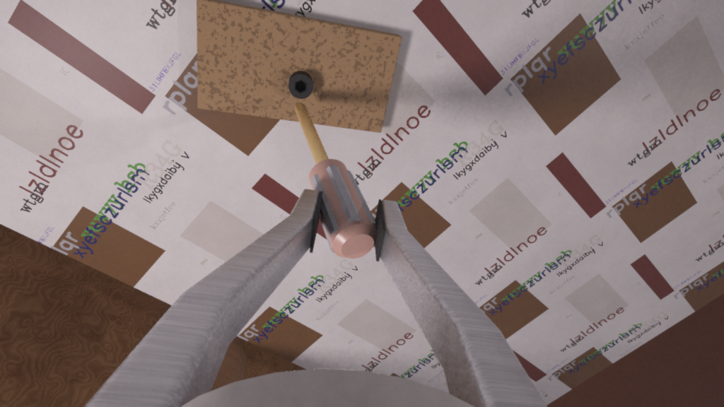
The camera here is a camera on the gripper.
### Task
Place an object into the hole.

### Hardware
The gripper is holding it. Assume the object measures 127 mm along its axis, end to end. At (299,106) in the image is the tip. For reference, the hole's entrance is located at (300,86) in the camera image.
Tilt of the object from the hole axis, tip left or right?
Left

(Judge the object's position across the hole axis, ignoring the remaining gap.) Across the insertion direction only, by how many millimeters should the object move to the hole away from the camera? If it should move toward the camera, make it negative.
-10.7 mm

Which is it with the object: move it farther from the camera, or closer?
Move it closer to the camera, 10.7 mm.

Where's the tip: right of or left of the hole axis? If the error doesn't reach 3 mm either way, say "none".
none

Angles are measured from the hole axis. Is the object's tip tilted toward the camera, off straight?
Yes.

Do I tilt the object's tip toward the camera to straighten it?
No.
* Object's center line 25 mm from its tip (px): (307,126)
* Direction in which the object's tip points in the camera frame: [-0.30, -0.63, 0.72]

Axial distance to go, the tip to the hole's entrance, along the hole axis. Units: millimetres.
Unclear when looking along the axis: roughly 0 to 15 mm. A side view would settle it.
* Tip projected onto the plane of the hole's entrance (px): (299,103)
